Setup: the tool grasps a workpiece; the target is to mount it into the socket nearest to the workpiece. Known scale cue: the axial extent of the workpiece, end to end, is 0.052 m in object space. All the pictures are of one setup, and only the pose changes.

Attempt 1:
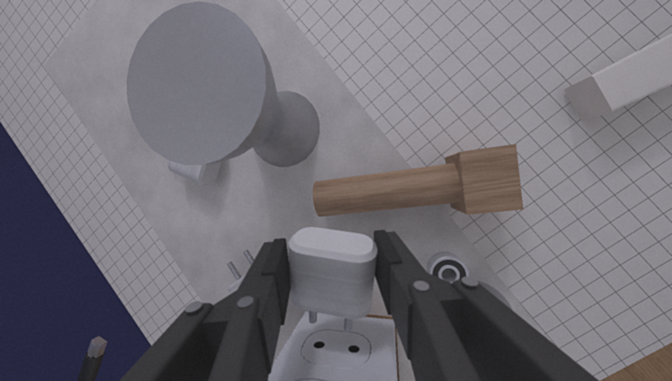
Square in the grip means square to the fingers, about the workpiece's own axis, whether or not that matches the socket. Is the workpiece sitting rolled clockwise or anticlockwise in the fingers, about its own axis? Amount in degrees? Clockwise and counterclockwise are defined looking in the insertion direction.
16° clockwise
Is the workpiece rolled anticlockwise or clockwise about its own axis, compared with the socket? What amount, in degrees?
1° clockwise
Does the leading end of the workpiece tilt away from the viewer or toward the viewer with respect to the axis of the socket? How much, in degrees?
18° away
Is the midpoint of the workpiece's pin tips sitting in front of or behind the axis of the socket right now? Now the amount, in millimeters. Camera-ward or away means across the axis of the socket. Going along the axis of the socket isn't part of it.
1.7 mm in front

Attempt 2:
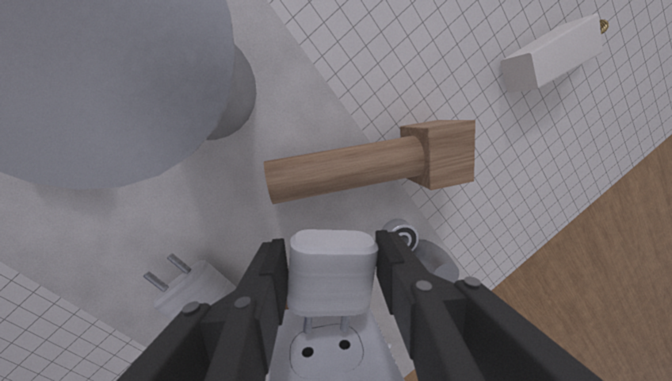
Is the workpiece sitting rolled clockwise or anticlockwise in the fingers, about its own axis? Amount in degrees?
5° anticlockwise
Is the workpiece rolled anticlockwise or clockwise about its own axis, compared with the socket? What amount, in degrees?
3° clockwise
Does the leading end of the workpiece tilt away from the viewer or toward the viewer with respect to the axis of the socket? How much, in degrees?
1° toward
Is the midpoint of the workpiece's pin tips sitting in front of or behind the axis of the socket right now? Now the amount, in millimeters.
3.0 mm behind

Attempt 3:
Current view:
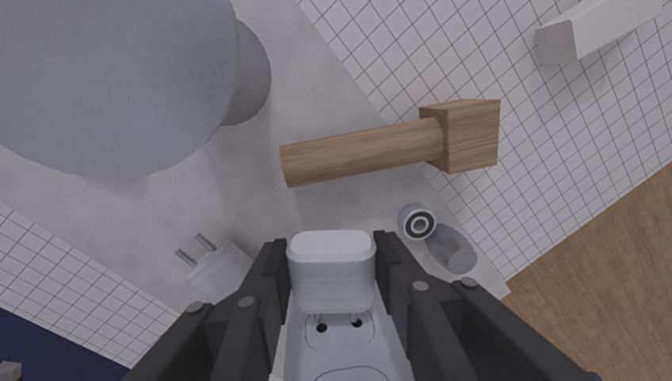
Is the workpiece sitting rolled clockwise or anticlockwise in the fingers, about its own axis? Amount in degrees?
4° clockwise
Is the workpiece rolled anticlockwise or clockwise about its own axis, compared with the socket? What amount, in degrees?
8° clockwise
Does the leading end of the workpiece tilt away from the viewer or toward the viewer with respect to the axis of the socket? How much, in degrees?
5° away
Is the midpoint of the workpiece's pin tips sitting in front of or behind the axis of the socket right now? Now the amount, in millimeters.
1.7 mm behind

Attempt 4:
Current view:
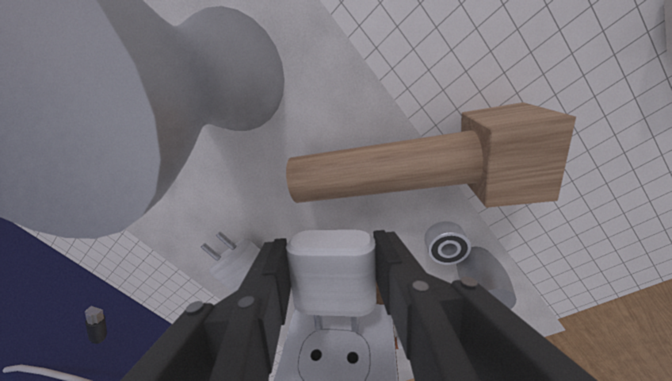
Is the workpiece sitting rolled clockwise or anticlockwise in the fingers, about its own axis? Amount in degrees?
10° clockwise
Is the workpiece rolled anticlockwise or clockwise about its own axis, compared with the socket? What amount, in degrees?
0°
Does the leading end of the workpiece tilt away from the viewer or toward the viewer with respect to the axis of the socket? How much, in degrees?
10° toward
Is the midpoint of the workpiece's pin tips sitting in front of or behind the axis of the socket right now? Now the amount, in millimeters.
6.2 mm behind

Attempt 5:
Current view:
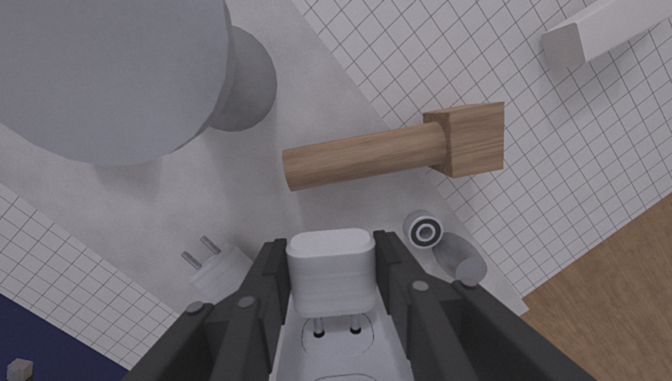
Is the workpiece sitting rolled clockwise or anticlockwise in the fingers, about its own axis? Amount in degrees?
0°
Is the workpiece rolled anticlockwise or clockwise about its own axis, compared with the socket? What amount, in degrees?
0°
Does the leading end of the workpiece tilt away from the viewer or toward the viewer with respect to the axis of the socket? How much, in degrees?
0°
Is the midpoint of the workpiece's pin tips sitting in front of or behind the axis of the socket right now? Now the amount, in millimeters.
0.0 mm

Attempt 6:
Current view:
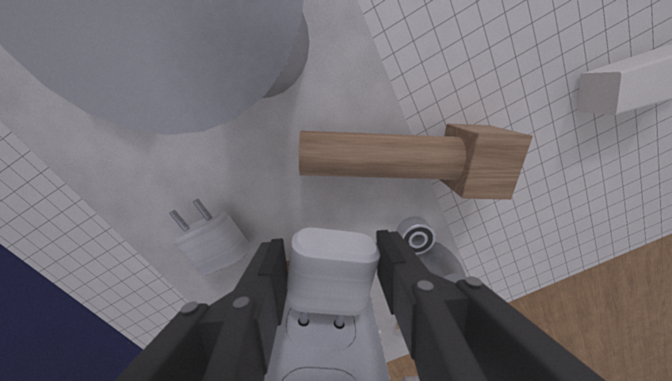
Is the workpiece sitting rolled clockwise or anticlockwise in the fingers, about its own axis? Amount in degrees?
1° clockwise
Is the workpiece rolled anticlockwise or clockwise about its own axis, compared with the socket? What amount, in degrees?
0°
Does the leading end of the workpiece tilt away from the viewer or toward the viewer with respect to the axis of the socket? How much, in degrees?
0°
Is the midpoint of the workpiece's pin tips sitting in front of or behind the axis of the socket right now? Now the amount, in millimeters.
0.2 mm behind

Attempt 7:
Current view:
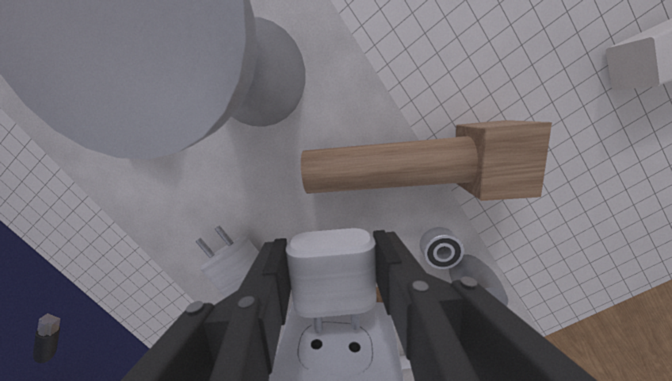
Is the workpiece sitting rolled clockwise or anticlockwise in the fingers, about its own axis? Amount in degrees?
0°
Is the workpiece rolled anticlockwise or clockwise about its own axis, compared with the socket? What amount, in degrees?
7° anticlockwise
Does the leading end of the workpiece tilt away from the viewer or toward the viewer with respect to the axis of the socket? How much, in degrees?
1° toward
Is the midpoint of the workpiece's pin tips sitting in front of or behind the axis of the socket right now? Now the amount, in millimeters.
5.9 mm behind
